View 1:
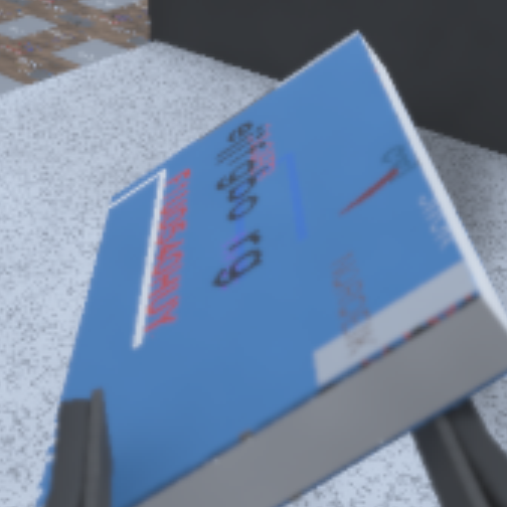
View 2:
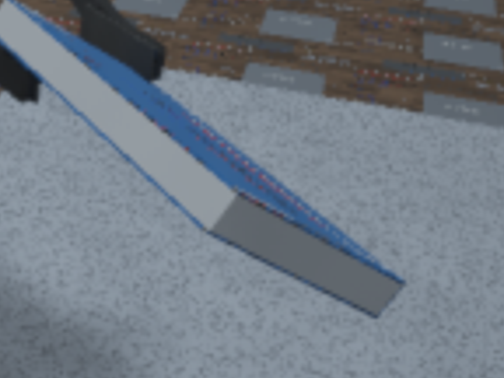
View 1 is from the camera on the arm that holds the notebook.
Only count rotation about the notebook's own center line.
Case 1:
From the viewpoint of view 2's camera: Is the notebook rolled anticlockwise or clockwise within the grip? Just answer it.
Clockwise
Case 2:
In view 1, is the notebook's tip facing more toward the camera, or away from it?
Away
